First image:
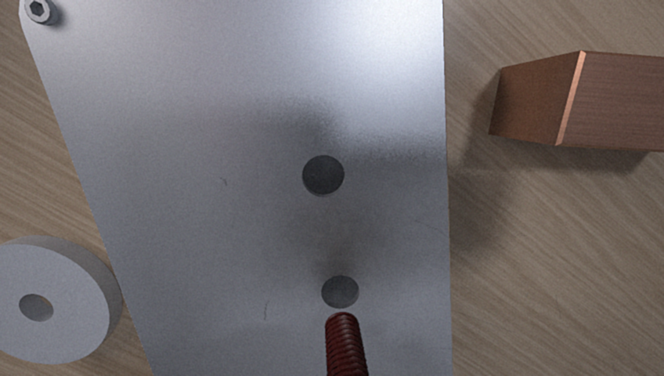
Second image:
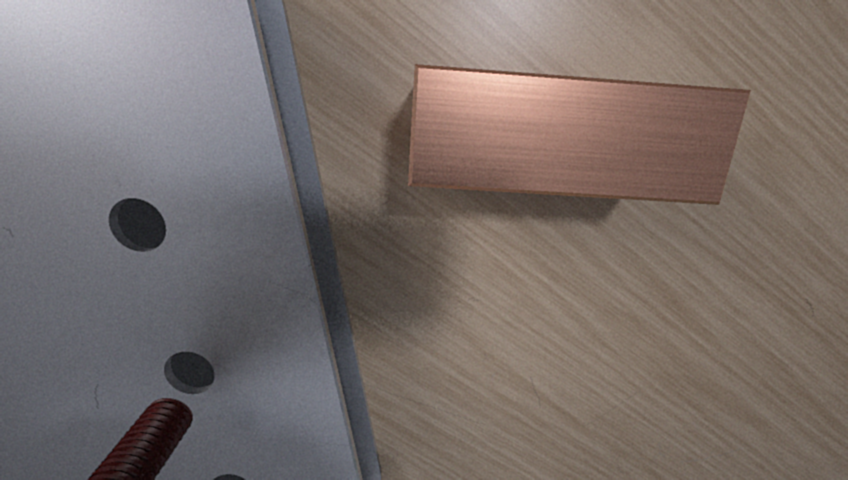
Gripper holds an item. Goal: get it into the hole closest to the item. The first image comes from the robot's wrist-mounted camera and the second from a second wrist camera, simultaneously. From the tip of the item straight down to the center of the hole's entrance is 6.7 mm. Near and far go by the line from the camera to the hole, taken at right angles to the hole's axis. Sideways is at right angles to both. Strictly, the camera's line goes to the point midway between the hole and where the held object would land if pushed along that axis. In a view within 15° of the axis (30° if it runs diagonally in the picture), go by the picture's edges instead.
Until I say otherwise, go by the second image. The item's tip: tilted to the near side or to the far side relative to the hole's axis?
Near side

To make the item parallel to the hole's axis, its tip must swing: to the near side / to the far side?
Far side

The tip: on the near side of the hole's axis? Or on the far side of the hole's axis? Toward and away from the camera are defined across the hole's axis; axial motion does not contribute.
Far side

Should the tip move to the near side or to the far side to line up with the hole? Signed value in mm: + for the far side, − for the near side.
-3

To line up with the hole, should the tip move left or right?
Left

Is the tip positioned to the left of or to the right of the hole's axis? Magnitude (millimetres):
Right, 2 mm
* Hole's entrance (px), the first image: [340, 292]
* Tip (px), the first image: [341, 324]
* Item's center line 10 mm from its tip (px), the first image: [346, 364]
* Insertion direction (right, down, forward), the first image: [-0.03, -0.27, 0.96]
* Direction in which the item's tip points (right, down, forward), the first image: [-0.06, -0.34, 0.94]
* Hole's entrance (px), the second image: [189, 373]
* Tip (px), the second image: [171, 414]
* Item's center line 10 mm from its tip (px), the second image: [133, 465]
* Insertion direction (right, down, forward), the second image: [-0.03, -0.27, 0.96]
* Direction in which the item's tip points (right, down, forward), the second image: [-0.06, -0.34, 0.94]
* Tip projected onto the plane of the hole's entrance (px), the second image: [192, 389]
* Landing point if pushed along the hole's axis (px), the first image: [339, 305]
